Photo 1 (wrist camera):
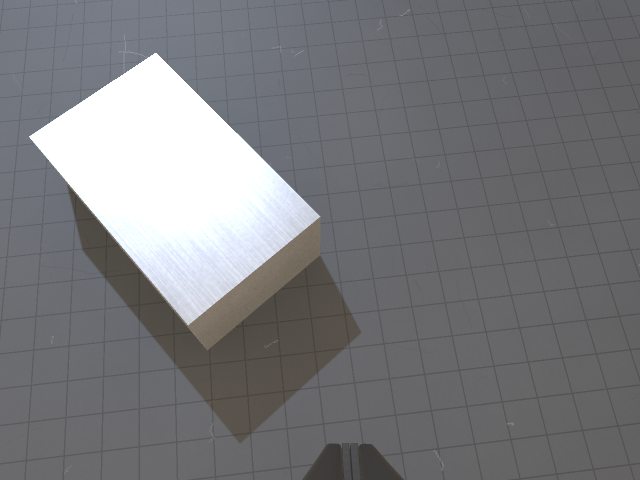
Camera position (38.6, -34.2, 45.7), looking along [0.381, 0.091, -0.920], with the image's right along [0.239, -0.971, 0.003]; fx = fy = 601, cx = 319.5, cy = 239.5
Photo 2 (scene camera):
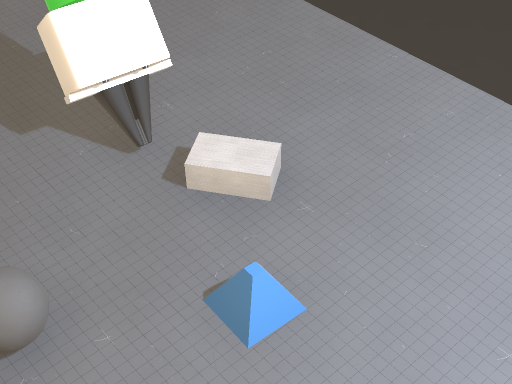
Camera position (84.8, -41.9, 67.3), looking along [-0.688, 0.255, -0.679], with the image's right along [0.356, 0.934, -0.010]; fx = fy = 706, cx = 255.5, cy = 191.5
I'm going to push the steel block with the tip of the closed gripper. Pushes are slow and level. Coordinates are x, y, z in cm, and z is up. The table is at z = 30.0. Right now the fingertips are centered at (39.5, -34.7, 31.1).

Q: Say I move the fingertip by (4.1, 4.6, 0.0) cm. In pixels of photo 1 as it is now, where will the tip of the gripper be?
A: (211, 254)

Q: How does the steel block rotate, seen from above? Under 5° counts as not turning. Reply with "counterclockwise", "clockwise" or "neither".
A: neither

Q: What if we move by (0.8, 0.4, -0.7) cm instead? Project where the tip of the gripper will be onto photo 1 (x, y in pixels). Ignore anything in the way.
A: (337, 423)

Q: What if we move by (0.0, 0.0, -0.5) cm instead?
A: (348, 462)
